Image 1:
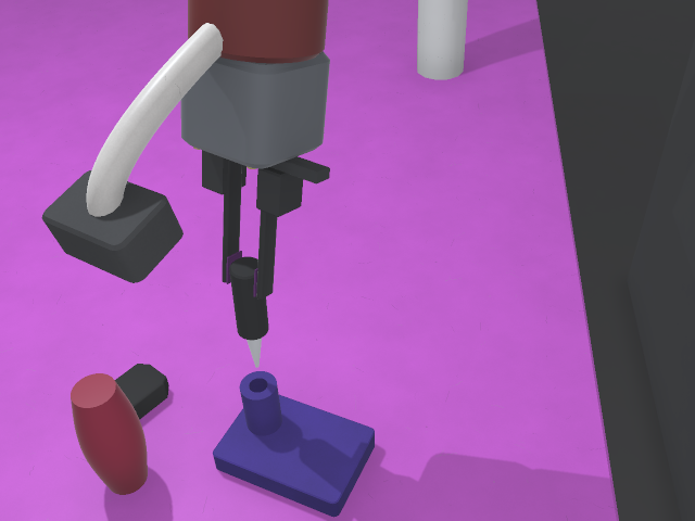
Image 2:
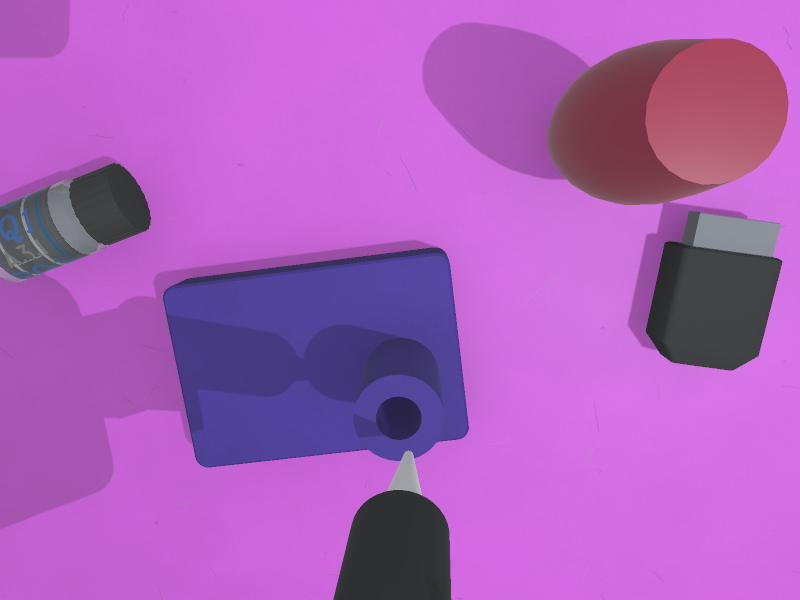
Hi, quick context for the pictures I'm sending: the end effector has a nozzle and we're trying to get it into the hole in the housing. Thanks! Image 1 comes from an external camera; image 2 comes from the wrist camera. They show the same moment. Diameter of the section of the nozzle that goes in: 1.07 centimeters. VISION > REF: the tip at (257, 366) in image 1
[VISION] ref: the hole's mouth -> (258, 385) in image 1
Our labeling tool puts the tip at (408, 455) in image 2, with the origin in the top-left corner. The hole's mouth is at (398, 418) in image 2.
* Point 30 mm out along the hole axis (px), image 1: (252, 351)
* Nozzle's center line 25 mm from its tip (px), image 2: (402, 512)
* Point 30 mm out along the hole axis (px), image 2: (395, 474)
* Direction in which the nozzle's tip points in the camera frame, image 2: [0.06, -0.21, 0.98]
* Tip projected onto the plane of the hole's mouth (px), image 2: (408, 435)
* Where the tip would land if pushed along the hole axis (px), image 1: (259, 378)
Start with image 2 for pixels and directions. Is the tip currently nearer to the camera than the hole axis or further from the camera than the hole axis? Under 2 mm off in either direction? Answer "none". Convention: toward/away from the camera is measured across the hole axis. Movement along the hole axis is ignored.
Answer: Further
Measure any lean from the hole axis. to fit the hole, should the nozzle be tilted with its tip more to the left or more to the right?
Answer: left
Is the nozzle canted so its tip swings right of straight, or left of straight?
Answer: Right
